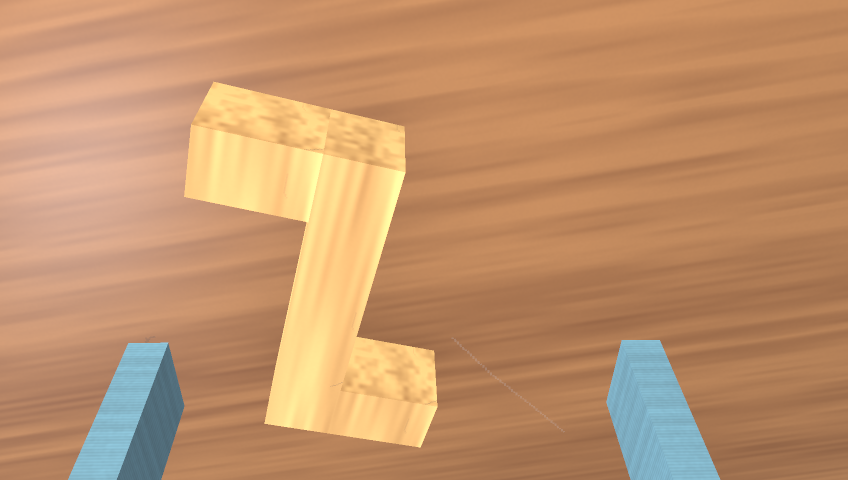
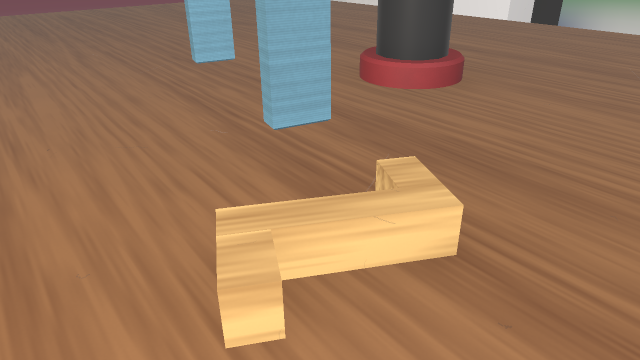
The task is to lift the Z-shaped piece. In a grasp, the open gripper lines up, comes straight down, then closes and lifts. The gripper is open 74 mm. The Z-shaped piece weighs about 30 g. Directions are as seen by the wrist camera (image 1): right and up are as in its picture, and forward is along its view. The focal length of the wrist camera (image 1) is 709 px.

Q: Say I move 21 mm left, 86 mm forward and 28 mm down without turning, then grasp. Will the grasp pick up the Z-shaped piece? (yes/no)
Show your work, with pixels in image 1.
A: Open fingertips: (208, 412) and (462, 409)
Their height above the table: 9 mm
Way in: clear.
The fingers overlap it by 12 mm from their tips.
They meet a corner or a slope.
That's too steep for friction to hold.
Answer: no

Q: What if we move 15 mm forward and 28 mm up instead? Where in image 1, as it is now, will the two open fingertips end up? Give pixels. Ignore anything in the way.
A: (205, 209) and (592, 210)

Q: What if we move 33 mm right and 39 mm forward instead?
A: (386, 340) and (712, 338)
